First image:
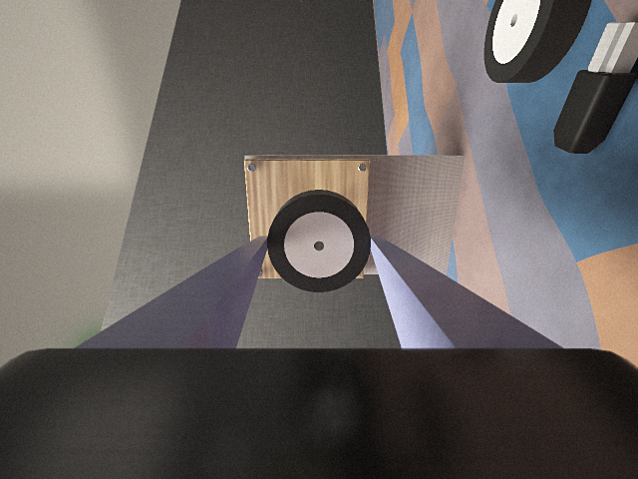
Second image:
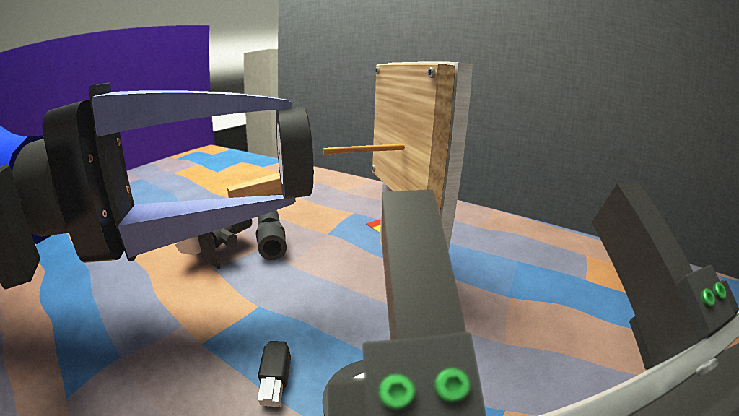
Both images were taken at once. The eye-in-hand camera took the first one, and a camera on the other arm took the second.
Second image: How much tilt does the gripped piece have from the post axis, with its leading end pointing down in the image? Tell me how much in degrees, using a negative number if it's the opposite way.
-1
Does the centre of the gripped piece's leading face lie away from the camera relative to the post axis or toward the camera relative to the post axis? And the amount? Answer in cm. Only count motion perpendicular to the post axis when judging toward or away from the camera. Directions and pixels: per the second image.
away, 0.09 cm
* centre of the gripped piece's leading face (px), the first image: (318, 236)
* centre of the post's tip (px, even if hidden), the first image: (319, 229)
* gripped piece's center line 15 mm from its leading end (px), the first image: (319, 245)
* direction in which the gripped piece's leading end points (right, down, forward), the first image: [-0.01, -0.31, 0.95]
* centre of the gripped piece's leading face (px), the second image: (305, 151)
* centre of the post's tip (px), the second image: (323, 151)
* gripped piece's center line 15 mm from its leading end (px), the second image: (281, 153)
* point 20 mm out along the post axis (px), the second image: (291, 153)
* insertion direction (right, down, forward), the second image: [0.94, -0.11, 0.32]
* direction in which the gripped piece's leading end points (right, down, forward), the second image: [0.93, -0.12, 0.33]
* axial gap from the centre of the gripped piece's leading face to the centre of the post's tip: 1.09 cm
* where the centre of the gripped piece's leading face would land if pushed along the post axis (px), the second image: (323, 150)
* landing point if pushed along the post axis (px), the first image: (318, 231)
